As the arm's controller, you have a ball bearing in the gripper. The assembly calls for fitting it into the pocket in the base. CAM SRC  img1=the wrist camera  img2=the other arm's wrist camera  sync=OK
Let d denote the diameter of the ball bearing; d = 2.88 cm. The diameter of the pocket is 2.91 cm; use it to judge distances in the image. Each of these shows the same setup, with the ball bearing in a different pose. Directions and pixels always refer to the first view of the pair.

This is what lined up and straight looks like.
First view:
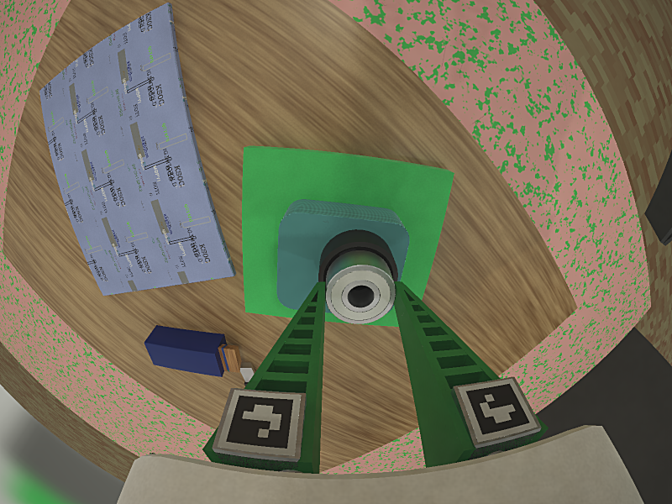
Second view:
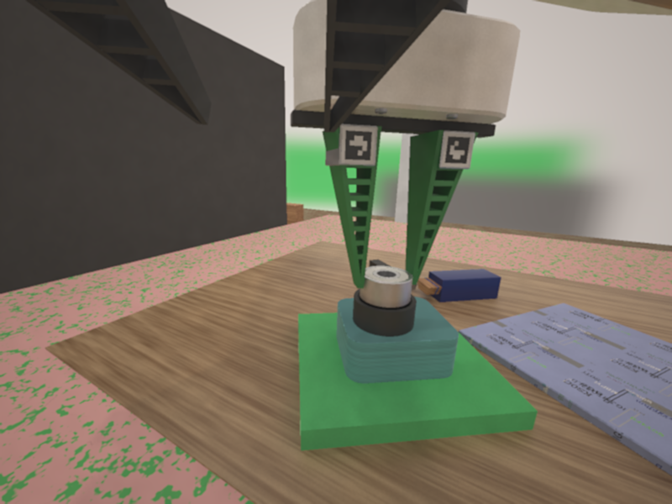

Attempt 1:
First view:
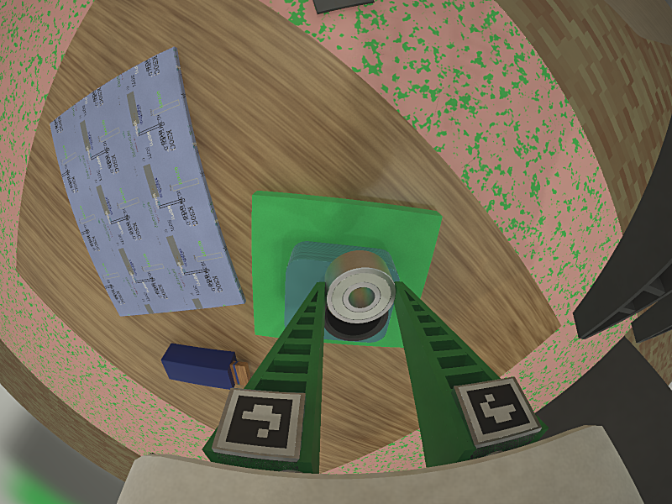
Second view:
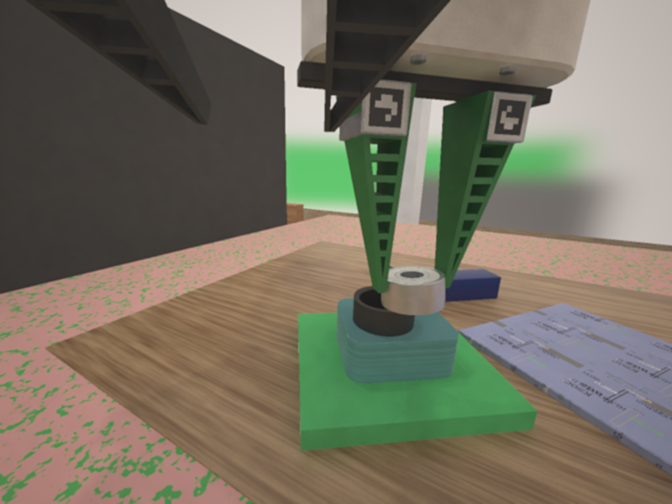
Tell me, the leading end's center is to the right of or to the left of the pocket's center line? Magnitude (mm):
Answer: right, 2.9 mm
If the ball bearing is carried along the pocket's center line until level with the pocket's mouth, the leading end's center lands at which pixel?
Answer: x=355, y=267
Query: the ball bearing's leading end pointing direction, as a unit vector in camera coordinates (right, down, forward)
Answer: [-0.08, -0.49, 0.87]

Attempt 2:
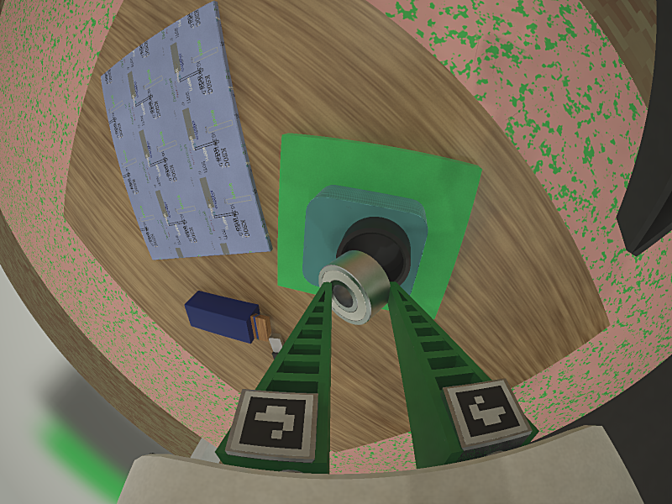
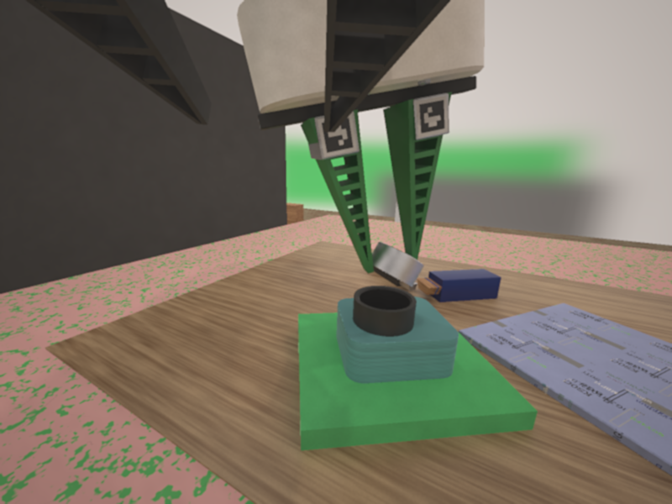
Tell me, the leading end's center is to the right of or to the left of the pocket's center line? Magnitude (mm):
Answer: left, 2.1 mm
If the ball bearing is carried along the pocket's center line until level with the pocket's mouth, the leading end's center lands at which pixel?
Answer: x=367, y=264
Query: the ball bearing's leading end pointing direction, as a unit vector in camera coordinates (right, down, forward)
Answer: [0.68, -0.43, 0.59]

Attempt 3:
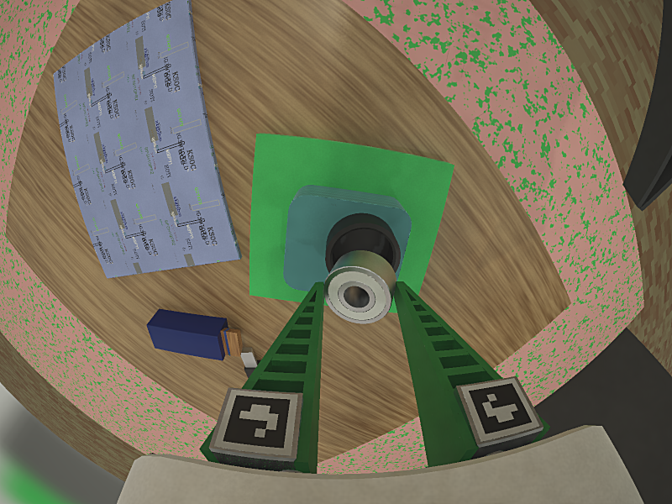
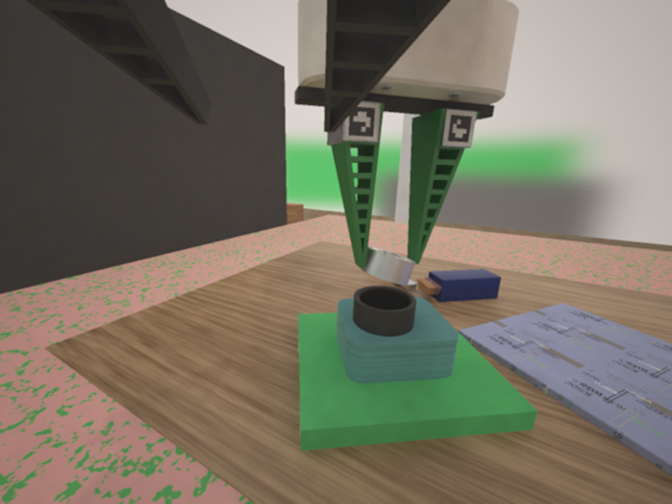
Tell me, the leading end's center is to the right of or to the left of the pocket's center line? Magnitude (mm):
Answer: left, 1.3 mm
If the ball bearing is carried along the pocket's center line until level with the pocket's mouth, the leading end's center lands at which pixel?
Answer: x=362, y=266
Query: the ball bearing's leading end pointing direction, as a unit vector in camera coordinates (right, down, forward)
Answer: [0.31, -0.46, 0.84]
